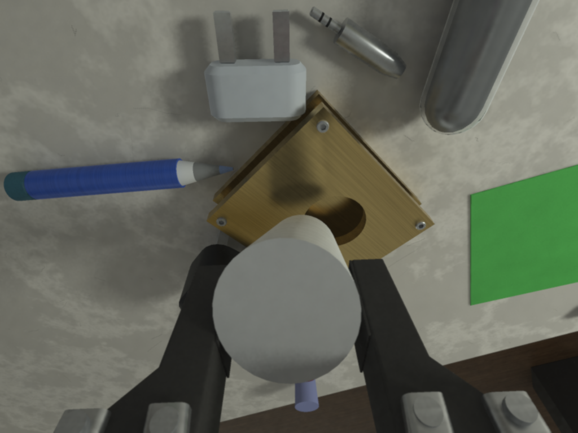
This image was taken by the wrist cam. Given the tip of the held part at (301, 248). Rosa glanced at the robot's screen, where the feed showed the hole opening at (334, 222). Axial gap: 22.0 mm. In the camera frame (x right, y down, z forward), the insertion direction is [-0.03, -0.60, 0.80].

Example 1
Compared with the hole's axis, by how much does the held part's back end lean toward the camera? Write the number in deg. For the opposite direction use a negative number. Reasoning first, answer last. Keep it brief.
If it were straight, the held part would be seen about 43° from end-on
It's seen about 10° from end-on
Its back end leans 43 - 10 = 33° toward the camera, so its tip points away from the camera
Final answer: 33
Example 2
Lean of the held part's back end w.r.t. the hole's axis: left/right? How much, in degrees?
0 deg
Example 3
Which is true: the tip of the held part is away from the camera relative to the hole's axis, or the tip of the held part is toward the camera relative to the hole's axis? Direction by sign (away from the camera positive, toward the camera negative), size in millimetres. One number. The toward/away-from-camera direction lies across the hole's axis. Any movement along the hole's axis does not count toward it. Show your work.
Tip at (301, 248), hole at (334, 222)
Gap along the axis ≈ 22.0 mm
Pushed straight in, it lands at (299, 219)
Its miss has a component of 8.9 px toward the camera
Scale that way ≈ 1.55 px/mm
Offset = 8.9 / 1.55 = 5.7 mm
Final answer: -5.7
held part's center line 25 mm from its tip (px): (298, 260)
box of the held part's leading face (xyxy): [267, 215, 335, 282]
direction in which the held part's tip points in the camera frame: [0.08, -0.07, 0.99]
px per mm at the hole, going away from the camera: 1.5
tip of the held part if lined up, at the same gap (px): (341, 252)
